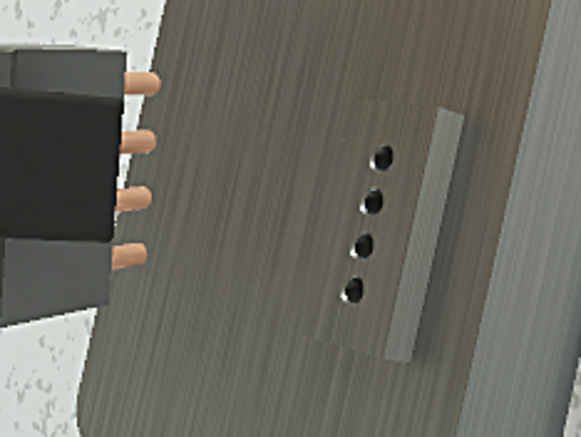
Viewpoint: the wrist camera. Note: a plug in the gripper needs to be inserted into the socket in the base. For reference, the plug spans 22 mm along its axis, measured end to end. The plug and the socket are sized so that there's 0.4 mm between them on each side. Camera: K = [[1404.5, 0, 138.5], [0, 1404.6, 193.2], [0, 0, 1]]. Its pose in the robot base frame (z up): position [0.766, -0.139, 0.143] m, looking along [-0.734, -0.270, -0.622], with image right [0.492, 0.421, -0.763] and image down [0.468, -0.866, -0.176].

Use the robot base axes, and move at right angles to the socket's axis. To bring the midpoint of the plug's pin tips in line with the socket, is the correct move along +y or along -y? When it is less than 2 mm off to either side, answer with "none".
-y
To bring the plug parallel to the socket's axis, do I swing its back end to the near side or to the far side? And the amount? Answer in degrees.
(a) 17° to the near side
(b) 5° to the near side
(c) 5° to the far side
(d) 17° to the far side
d
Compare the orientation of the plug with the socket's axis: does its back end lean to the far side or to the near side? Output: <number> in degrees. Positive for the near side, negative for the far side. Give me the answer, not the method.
17
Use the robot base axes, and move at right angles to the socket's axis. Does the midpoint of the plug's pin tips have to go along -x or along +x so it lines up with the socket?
-x
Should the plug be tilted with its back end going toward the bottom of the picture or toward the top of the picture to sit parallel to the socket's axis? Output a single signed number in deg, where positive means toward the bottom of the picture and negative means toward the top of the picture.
-11
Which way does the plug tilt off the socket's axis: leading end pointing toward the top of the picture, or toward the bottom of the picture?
Up
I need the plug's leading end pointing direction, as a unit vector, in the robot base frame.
[-0.33, 0.09, -0.94]
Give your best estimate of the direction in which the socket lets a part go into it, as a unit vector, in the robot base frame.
[0.00, 0.00, -1.00]
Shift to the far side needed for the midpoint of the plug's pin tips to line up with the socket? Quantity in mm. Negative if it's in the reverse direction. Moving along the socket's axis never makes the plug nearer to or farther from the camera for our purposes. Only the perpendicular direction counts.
10
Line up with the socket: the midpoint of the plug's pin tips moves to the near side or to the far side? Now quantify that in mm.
Far side, 10 mm
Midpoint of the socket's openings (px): (367, 224)
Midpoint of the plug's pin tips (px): (144, 169)
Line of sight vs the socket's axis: 42°
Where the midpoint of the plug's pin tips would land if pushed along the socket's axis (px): (437, 241)
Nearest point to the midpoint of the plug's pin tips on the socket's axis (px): (78, 153)
